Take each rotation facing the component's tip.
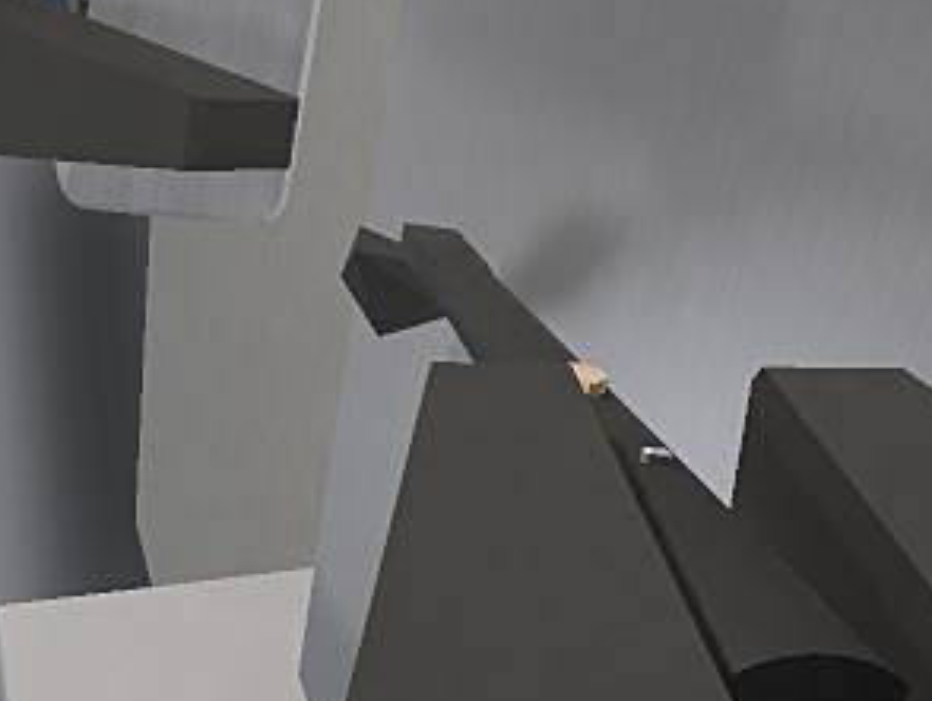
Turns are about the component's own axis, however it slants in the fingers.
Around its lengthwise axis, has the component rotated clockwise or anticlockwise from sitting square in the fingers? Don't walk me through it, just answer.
anticlockwise

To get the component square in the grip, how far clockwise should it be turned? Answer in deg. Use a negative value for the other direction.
9
